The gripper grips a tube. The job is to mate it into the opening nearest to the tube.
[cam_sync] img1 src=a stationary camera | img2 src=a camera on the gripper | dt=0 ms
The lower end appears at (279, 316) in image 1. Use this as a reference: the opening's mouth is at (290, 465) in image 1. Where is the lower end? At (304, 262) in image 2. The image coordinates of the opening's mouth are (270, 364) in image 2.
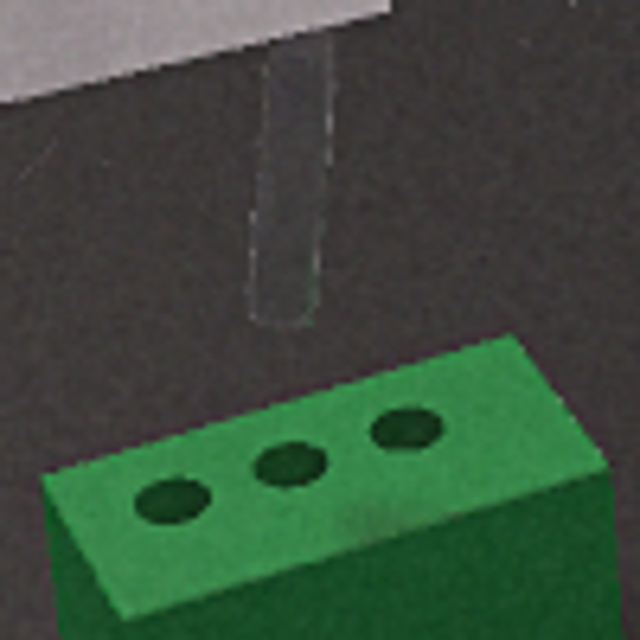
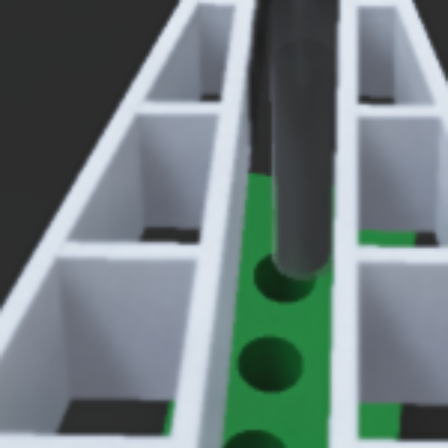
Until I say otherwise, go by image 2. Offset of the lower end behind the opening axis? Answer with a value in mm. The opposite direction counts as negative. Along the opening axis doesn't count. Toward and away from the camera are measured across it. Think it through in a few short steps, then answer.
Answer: Image 2: lower end at (304, 262), opening at (270, 364)
Image 1: lower end at (279, 316), opening at (290, 465)
Let g be the gap along the axis, d the offset away from image 2's camera, and s the offset to the right in image 2
s ≈ 3.1 mm
In image 2 it looks 13.3 mm out along the axis: 0.57 g + 0.82 d - 0.01 s = 13.3
In image 1 it looks 17.7 mm out along the axis: 0.81 g + 0.19 d - 0.56 s = 17.7
Solving: g = 24.1 mm, d = -0.5 mm
So: -0.5

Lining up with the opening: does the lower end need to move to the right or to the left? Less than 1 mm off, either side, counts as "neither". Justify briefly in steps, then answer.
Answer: Lower end at (304, 262), opening at (270, 364)
Gap along the axis ≈ 24.2 mm
Pushed straight in, it lands at (291, 369)
Its miss has a component of 21.8 px to the right
Scale that way ≈ 7.07 px/mm
Offset = 21.8 / 7.07 = 3.1 mm
So: left

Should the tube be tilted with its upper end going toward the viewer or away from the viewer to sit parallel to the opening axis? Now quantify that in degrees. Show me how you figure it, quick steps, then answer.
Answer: If it were straight, the tube would be seen about 38° from end-on
It's seen about 51° from end-on
Its upper end leans 51 - 38 = 13° away from the viewer, so its lower end points toward the viewer
So: 13 degrees toward

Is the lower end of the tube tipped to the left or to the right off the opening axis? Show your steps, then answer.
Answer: Lower end at (304, 262)
30 mm back along its center line: (304, 69)
If it were straight, that would be at (323, 104)
The difference has a component of 22.7 px to the left
At about 8.24 px/mm, that's 22.7 / 8.24 = 2.8 mm
Its upper end leans asin(2.8 / 30) = 5° that way, so its lower end points to the right
So: right
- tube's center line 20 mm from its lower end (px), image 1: (293, 163)
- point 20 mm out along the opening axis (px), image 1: (277, 330)
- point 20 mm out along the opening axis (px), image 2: (279, 275)
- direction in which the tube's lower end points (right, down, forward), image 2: [0.00, 0.89, 0.45]
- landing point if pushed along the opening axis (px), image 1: (296, 479)
